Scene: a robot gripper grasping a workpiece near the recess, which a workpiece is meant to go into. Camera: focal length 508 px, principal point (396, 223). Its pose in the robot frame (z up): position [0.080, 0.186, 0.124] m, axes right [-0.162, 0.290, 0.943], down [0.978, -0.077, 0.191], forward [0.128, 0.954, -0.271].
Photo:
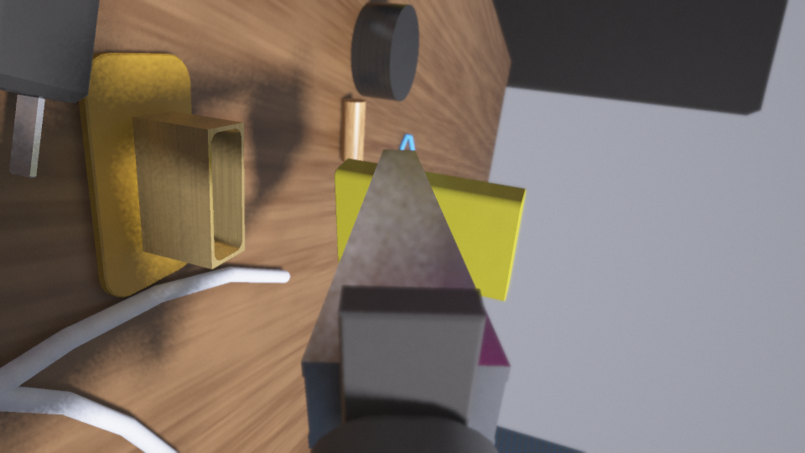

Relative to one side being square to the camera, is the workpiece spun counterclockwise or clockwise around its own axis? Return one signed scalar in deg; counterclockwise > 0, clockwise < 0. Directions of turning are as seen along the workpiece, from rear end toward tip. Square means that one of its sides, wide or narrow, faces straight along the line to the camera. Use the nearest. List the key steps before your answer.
Across its tip, its midline runs from (341, 162) to (344, 256)
Square to the camera, that would run from (354, 159) to (332, 265)
So it's rolled about 33° counterclockwise
Answer: 33

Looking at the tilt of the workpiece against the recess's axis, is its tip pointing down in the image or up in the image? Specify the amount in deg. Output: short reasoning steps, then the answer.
Tip at (343, 212)
50 mm back along its center line: (478, 239)
If it were straight, that would be at (478, 239)
The difference has a component of 0.1 px up in the image
At about 2.94 px/mm, that's 0.1 / 2.94 = 0.0 mm
Its rear end leans asin(0.0 / 50) = 0° that way
Answer: 0 degrees

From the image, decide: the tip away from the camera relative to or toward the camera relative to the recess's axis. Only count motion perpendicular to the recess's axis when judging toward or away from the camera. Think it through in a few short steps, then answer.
Tip at (343, 212), recess at (228, 195)
Gap along the axis ≈ 24.9 mm
Pushed straight in, it lands at (283, 200)
Its miss has a component of 54.6 px away from the camera
Scale that way ≈ 1.55 px/mm
Offset = 54.6 / 1.55 = 35.2 mm
Answer: Away

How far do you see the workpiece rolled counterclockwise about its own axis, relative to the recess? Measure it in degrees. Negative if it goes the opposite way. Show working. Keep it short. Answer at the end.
Across its tip, its midline runs from (341, 162) to (344, 256)
Matched to the recess, that would run from (346, 159) to (340, 261)
So it's rolled about 12° counterclockwise
Answer: 12

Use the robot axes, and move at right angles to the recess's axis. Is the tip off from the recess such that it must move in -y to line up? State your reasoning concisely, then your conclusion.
Move down in the image ≈ 2.3 mm, along [0.99, -0.14, 0.00]
Move away from the camera ≈ -35.2 mm, along [0.14, 0.99, 0.00]
y: 2.3 × -0.14 + -35.2 × 0.99 = -35.2 mm
Answer: Yes

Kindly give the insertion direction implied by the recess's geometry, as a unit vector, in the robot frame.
[0.00, 0.00, -1.00]
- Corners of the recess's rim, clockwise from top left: (210, 133), (241, 127), (242, 248), (214, 263)
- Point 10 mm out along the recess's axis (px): (255, 201)
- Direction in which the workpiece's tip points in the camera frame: [-0.95, -0.19, 0.26]
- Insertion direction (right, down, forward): [-0.94, -0.19, 0.27]
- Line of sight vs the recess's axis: 56 degrees
